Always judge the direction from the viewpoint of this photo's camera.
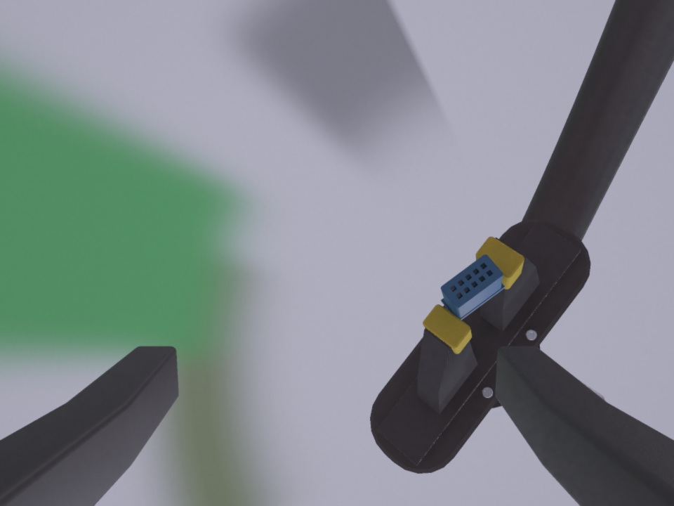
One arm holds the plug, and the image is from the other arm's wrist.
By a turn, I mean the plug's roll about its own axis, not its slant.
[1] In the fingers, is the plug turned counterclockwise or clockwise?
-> clockwise
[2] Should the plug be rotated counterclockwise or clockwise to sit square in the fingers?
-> counterclockwise
